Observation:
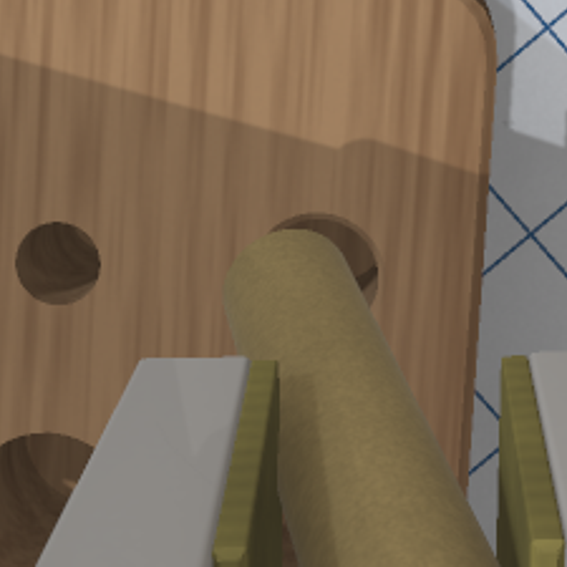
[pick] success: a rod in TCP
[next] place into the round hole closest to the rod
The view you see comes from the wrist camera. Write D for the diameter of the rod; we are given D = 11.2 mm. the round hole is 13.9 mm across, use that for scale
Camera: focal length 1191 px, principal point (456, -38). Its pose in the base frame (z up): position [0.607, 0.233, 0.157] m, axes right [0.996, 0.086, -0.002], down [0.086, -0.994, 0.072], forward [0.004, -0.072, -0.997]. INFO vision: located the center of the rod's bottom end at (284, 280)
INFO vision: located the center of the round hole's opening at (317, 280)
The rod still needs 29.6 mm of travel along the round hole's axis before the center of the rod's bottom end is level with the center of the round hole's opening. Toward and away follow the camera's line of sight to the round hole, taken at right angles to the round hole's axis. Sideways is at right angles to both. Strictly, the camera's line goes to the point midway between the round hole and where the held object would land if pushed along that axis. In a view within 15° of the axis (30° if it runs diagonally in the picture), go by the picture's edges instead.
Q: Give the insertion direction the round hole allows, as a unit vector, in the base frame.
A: [0.00, 0.00, -1.00]
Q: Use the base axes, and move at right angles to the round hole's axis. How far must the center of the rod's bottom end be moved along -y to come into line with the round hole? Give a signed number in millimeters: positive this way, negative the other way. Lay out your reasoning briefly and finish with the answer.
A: Move right ≈ 3.1 mm, along [0.96, -0.28, 0.00]
Move farther from the camera ≈ 9.8 mm, along [-0.28, -0.96, 0.00]
y: 3.1 × -0.28 + 9.8 × -0.96 = -10.3 mm
So: 10.3
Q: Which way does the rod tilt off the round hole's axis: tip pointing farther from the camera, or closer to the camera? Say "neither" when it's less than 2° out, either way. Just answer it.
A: closer
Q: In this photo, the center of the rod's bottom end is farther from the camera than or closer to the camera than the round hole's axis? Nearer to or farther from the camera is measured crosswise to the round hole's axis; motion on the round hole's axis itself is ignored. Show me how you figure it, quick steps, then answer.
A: Tip at (284, 280), round hole at (317, 280)
Gap along the axis ≈ 29.6 mm
Pushed straight in, it lands at (321, 193)
Its miss has a component of 83.7 px closer to the camera
Scale that way ≈ 8.58 px/mm
Offset = 83.7 / 8.58 = 9.8 mm
So: closer
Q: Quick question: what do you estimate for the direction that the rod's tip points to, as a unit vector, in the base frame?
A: [-0.34, 0.15, -0.93]
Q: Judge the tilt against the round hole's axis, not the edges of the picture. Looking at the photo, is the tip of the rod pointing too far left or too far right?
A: It's pointing too far left.
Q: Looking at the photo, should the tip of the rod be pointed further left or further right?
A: It should be pointed further right.
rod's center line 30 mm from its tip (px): (372, 504)
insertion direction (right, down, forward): [0.00, -0.07, 1.00]
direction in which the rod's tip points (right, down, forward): [-0.33, -0.25, 0.91]
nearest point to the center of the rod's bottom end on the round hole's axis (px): (278, 392)
